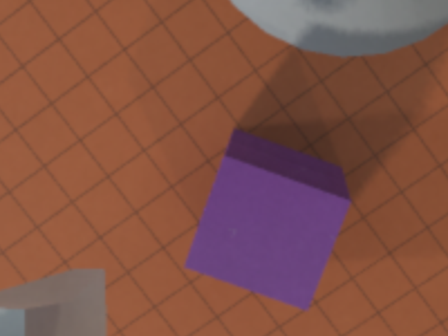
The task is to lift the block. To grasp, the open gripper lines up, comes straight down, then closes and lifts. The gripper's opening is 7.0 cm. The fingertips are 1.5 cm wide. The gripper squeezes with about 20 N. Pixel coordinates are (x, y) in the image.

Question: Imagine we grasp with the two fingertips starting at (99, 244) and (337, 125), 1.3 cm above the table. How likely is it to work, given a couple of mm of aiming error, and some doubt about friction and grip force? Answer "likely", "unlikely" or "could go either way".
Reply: could go either way
